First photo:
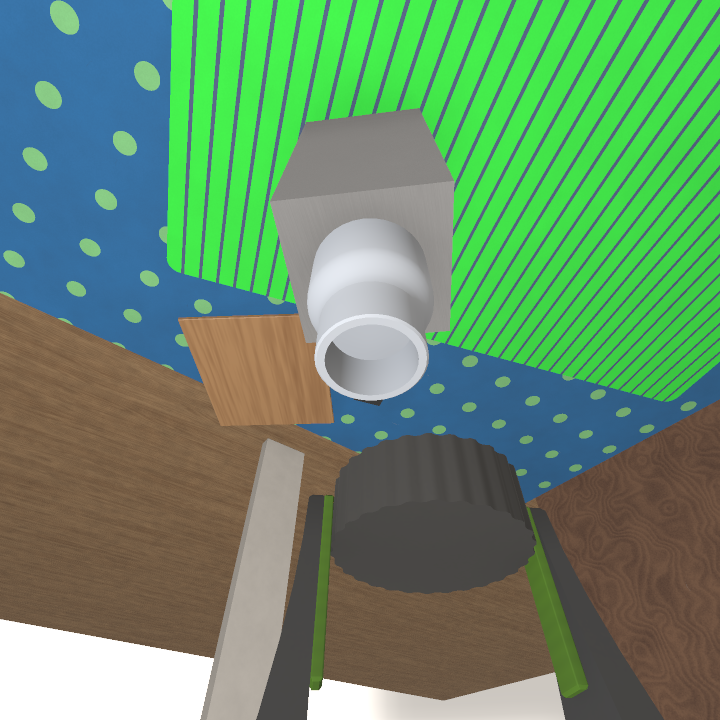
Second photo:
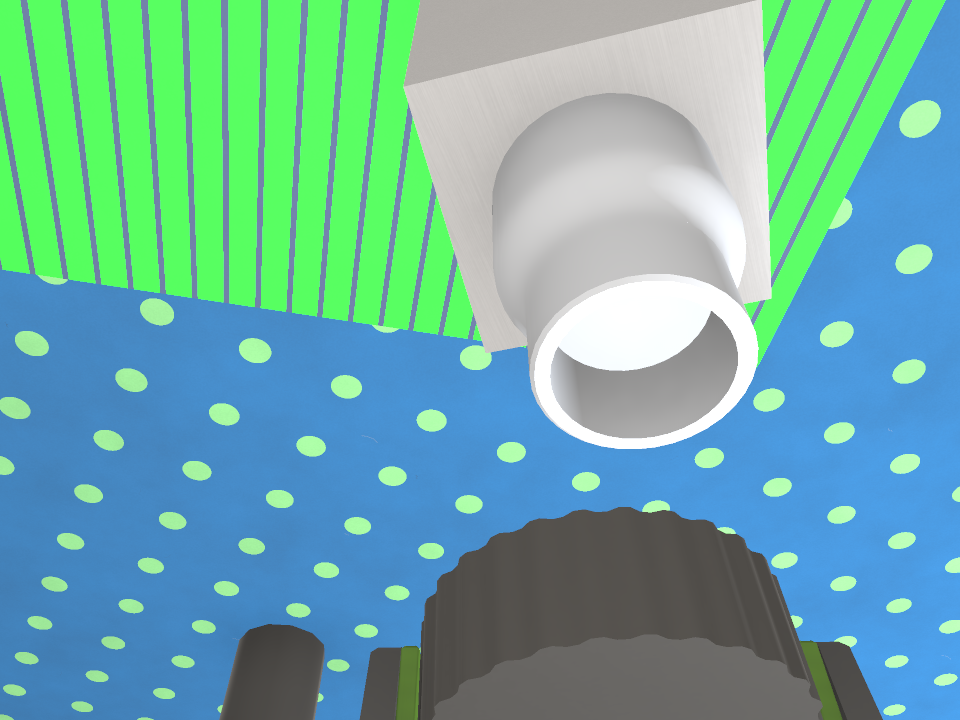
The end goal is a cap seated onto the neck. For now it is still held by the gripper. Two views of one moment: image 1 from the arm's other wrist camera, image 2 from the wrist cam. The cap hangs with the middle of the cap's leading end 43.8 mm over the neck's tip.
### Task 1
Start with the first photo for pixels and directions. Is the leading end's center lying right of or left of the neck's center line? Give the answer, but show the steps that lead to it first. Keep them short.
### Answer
Leading end at [424, 490], neck at [371, 362]
Gap along the axis ≈ 43.8 mm
Pushed straight on, it lands at [409, 362]
Its miss has a component of 37.4 px right
Scale that way ≈ 3.28 px/mm
Offset = 37.4 / 3.28 = 11.4 mm
=> Right
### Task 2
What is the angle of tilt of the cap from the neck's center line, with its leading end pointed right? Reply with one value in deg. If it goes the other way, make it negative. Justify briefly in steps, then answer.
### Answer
Leading end at [424, 490]
10 mm back along its center line: [429, 533]
If it were straight, that would be at [430, 533]
The difference has a component of 1.0 px left
At about 4.82 px/mm, that's 1.0 / 4.82 = 0.2 mm
Its back end leans asin(0.2 / 10) = 1° that way, so its leading end points right
=> 1
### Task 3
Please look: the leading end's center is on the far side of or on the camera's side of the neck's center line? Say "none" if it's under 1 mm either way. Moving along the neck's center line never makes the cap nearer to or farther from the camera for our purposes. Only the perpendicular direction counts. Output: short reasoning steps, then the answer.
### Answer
The first photo: leading end at [424, 490], neck at [371, 362]
The second photo: leading end at [599, 625], neck at [643, 371]
Let g be the gap along the axis, d the offset away from the first photo's camera, and s the offset to the right in the first photo
s ≈ 11.4 mm
In the first photo it looks 29.3 mm out along the axis: 0.66 g + 0.75 d - 0.05 s = 29.3
In the second photo it looks 27.3 mm out along the axis: 0.66 g - 0.75 d - 0.05 s = 27.3
Solving: g = 43.7 mm, d = 1.3 mm
=> Far side
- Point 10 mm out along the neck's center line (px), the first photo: [372, 385]
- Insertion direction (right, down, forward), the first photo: [0.00, -0.65, 0.76]
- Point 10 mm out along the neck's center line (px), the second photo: [653, 416]
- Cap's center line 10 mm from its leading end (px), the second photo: [612, 708]
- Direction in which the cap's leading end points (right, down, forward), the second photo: [-0.02, -0.63, 0.78]
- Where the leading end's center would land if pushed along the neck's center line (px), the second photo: [568, 378]
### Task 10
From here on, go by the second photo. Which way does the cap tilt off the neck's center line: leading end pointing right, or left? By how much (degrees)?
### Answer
Left, 1°
